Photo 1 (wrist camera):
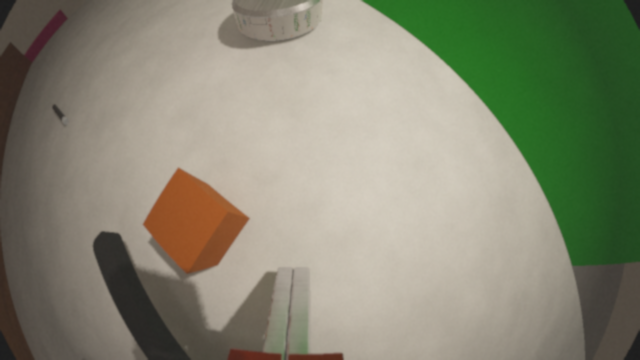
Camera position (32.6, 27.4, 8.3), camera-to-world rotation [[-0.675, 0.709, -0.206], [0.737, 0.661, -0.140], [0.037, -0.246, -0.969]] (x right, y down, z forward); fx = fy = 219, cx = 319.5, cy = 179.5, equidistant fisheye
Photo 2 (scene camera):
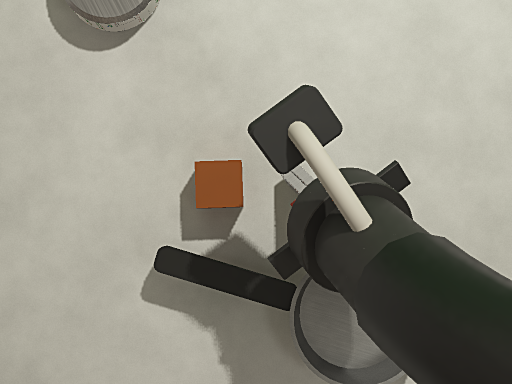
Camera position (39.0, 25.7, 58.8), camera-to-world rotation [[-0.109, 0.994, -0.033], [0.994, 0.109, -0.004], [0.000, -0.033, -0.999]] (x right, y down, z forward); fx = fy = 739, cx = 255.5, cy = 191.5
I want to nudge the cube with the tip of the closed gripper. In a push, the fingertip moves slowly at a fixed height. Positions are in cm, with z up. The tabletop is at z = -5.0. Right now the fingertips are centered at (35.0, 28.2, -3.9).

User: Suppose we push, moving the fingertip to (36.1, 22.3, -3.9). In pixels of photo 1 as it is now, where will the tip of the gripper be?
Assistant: (210, 215)

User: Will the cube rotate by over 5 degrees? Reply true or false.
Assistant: true

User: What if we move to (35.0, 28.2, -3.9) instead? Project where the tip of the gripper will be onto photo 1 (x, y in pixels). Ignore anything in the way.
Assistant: (294, 275)

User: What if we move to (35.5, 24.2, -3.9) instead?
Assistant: (237, 231)

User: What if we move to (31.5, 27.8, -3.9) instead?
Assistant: (331, 225)
